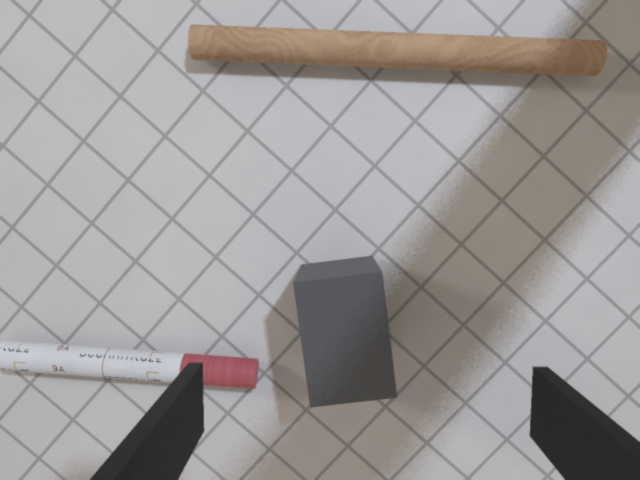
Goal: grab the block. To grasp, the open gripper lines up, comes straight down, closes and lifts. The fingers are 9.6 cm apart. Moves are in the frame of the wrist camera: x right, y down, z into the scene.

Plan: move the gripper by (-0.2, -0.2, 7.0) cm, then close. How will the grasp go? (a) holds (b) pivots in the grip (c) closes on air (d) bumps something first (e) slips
c
